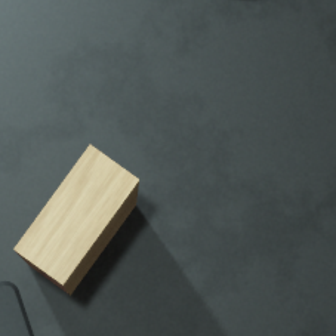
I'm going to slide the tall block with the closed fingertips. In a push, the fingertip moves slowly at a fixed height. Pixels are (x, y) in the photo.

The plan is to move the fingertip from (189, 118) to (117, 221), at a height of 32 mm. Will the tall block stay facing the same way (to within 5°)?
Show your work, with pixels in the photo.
In the photo, it goes mostly down.
The center of mass is at (79, 225).
The push's line passes right of the center of mass.
Pushing down, right of the center of mass, turns it clockwise.
Answer: No
